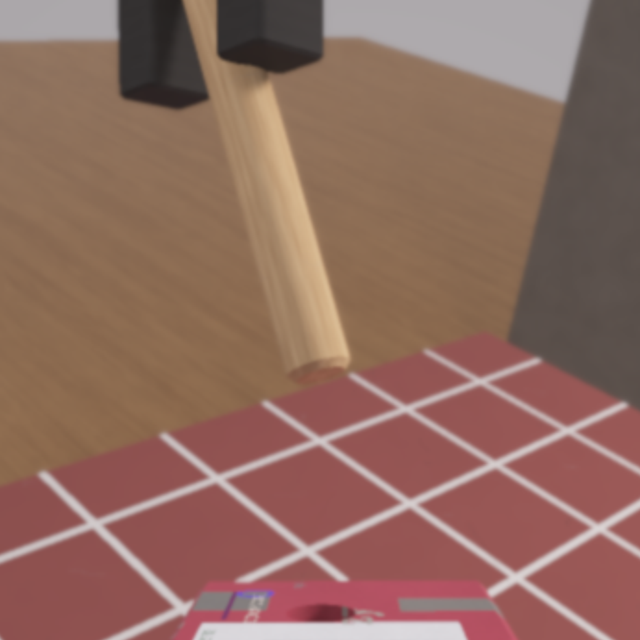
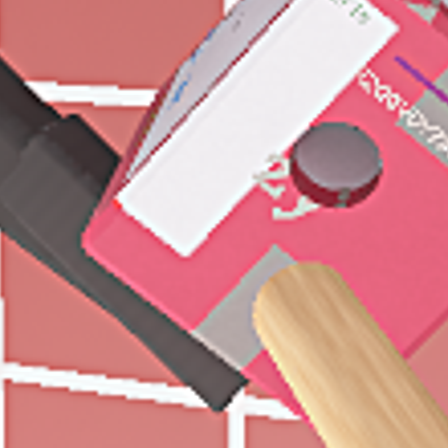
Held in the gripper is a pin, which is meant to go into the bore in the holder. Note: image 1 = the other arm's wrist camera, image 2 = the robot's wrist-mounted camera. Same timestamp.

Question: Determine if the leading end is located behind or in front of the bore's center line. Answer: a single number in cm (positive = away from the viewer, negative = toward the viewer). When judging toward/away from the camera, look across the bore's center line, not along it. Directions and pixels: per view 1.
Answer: 0.00
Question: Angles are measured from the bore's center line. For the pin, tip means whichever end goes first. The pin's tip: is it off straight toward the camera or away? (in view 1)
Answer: Toward, by 16°.
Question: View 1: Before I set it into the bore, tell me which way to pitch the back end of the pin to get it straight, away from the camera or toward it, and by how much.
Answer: Toward the camera by 16°
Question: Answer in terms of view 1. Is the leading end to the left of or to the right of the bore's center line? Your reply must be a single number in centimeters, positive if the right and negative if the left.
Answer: 0.01
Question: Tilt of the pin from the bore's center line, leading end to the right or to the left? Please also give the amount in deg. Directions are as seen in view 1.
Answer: 15 degrees right
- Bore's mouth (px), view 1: (321, 613)
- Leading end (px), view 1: (320, 375)
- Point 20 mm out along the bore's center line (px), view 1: (320, 459)
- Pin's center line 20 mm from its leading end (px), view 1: (280, 231)
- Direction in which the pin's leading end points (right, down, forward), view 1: [0.27, 0.95, -0.17]
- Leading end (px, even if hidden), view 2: (299, 304)
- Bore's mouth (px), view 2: (335, 165)
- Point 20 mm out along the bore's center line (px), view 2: (313, 250)
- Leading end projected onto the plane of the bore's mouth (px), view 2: (334, 165)
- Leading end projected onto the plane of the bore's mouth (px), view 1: (321, 613)
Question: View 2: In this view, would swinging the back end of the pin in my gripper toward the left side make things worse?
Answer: No
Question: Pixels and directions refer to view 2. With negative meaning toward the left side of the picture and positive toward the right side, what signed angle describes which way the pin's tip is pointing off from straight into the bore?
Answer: -20°
